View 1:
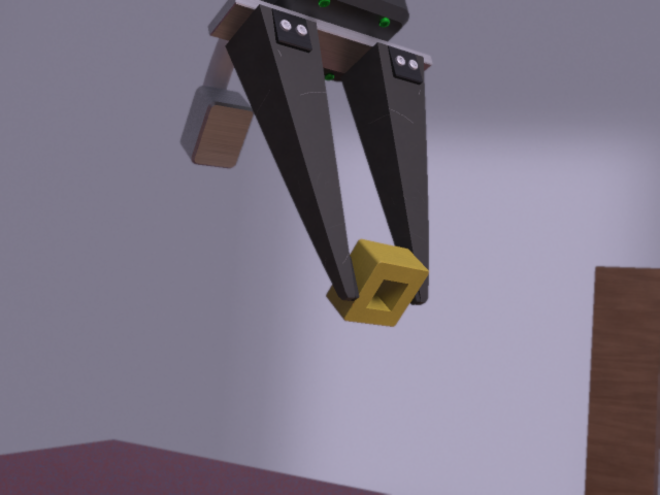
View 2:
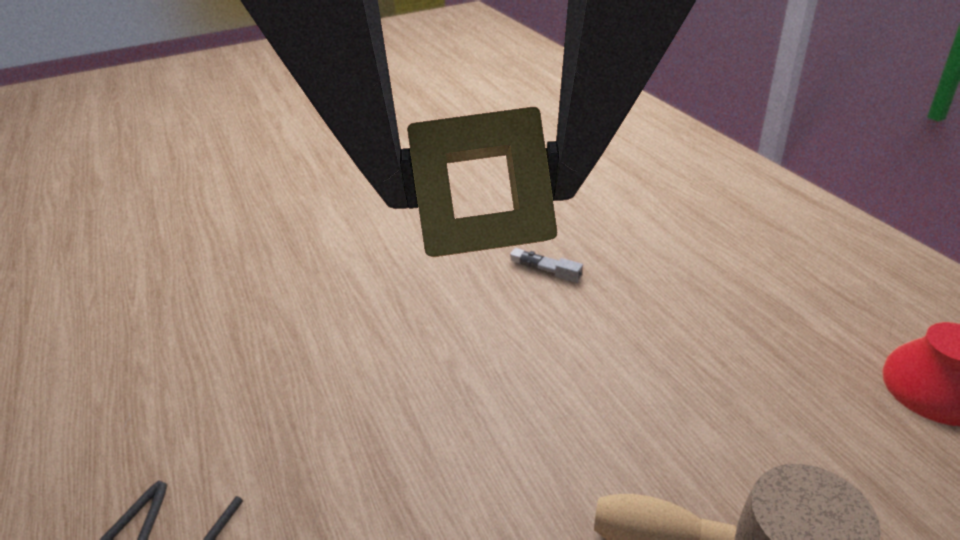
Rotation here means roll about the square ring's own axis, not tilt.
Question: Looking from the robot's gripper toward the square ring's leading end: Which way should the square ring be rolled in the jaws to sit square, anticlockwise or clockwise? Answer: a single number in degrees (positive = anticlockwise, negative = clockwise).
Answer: -5.2

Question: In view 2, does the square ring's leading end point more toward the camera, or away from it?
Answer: away
